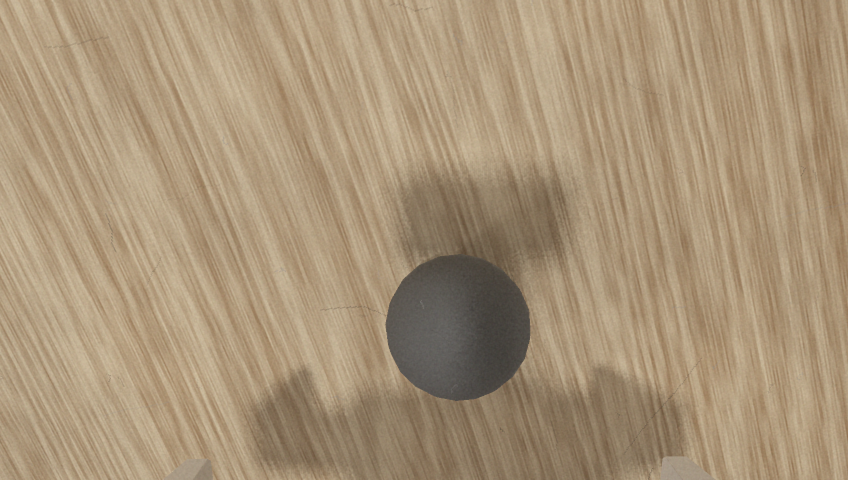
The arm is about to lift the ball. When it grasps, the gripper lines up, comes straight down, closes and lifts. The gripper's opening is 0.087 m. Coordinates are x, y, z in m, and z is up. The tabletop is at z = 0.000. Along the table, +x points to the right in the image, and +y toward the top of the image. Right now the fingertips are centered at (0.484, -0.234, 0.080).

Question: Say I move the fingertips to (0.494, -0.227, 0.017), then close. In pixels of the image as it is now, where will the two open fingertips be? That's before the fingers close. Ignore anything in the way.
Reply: (321, 321) and (615, 319)

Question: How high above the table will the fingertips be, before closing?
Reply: 0.017 m

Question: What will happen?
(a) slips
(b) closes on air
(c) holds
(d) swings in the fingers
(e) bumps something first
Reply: c

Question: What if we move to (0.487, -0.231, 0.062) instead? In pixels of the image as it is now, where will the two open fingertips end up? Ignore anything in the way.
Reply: (254, 412) and (644, 410)

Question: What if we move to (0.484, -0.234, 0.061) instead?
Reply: (242, 424) and (629, 421)

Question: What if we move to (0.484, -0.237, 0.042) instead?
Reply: (267, 393) and (603, 391)
